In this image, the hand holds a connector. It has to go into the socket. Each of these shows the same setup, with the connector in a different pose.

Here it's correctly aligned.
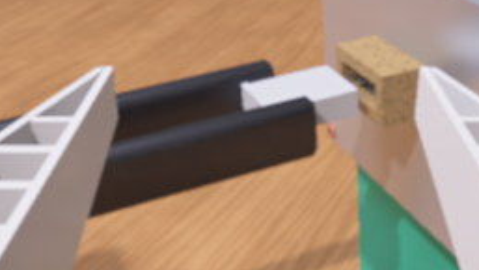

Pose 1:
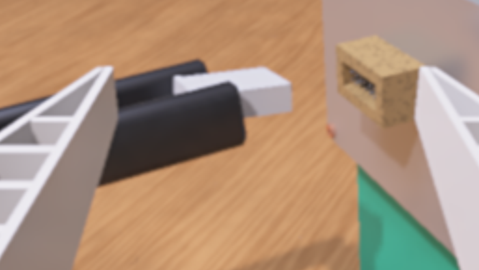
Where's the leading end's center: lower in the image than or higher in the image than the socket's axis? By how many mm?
higher, 5 mm

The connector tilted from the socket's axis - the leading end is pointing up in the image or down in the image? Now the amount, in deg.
down, 6°

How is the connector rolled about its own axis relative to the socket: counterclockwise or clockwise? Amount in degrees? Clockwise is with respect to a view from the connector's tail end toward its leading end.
counterclockwise, 8°

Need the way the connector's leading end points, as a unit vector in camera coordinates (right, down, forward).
[0.92, -0.12, 0.36]

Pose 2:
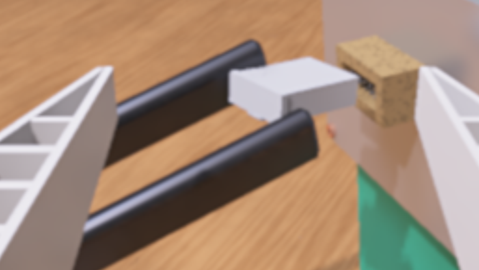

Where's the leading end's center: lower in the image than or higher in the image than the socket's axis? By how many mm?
higher, 3 mm

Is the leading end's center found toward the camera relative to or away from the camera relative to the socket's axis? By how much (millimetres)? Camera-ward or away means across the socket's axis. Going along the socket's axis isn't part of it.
toward, 11 mm

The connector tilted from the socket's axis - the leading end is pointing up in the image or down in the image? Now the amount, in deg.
0°

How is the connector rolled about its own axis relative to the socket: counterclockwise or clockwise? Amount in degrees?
counterclockwise, 1°

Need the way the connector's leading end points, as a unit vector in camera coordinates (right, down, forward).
[0.78, -0.18, 0.60]

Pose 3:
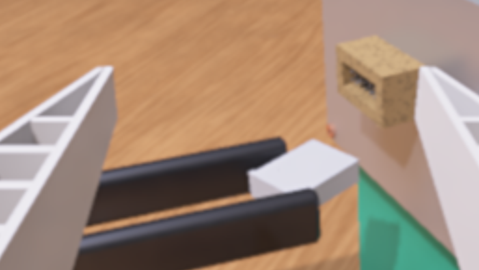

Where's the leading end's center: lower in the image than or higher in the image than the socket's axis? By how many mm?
lower, 22 mm

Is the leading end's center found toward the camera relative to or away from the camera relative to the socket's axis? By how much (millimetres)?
away, 23 mm

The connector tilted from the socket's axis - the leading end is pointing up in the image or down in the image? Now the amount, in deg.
up, 11°

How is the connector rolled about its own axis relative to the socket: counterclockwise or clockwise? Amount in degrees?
0°

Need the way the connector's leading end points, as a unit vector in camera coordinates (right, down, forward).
[0.73, -0.35, 0.58]

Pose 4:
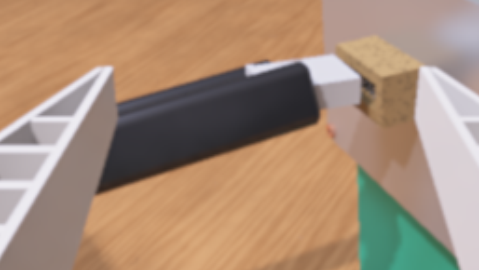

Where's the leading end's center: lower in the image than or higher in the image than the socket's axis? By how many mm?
higher, 3 mm

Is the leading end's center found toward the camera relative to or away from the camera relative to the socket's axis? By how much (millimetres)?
toward, 1 mm

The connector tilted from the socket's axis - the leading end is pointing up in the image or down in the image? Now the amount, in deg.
down, 5°

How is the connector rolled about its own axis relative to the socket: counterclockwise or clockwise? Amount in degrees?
counterclockwise, 1°

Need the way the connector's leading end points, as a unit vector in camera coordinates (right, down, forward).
[0.95, -0.14, 0.28]

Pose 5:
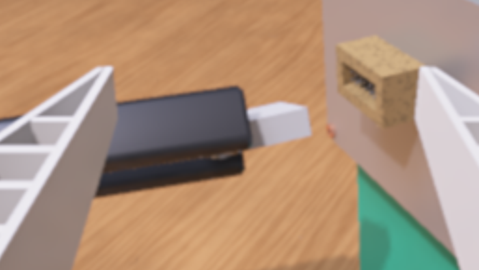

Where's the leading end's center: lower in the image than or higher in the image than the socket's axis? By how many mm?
lower, 5 mm

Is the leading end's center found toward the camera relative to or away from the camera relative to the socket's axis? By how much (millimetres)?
away, 3 mm

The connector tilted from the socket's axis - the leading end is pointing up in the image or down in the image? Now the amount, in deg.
down, 1°

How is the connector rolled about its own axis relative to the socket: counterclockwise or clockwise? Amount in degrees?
counterclockwise, 19°

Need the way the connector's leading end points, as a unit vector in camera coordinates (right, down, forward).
[0.92, -0.20, 0.34]

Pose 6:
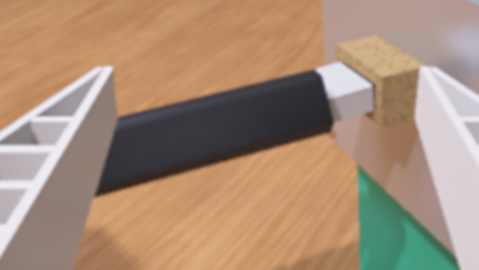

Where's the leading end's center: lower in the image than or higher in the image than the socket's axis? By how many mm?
0 mm

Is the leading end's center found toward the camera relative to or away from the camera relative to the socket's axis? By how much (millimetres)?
0 mm

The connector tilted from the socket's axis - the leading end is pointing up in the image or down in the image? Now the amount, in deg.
up, 2°

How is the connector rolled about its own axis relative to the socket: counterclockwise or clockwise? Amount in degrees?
0°

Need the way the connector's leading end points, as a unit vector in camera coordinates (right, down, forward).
[0.92, -0.27, 0.30]

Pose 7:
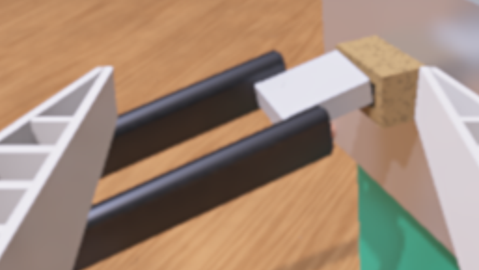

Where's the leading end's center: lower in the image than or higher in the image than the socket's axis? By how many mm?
higher, 3 mm

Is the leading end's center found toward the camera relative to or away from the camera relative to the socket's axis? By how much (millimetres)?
toward, 1 mm

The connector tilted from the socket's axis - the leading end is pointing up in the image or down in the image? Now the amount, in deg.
up, 9°

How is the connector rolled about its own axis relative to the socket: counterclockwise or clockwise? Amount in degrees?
clockwise, 6°

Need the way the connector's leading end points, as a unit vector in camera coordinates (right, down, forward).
[0.90, -0.39, 0.22]
